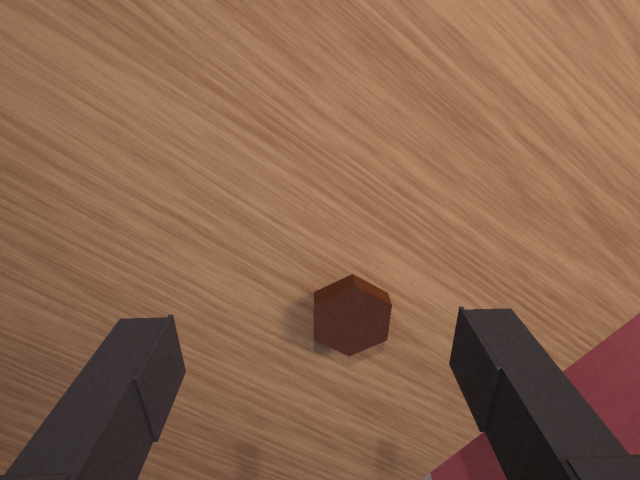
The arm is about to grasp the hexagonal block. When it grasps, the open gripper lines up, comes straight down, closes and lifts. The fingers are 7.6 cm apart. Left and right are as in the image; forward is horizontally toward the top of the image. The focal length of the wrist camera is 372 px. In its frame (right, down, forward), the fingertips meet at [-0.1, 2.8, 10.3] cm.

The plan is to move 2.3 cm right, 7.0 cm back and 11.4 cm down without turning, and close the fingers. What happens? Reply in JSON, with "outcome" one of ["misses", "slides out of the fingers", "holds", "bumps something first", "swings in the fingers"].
{"outcome": "holds"}

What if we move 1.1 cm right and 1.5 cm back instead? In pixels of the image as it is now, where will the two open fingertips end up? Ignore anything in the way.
[224, 382] and [481, 375]

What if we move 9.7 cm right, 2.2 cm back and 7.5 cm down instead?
[436, 271] and [589, 267]

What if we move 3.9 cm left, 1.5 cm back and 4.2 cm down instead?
[119, 301] and [312, 296]

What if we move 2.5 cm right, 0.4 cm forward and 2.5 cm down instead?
[277, 281] and [504, 275]

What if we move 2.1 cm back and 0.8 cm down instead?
[199, 377] and [434, 370]
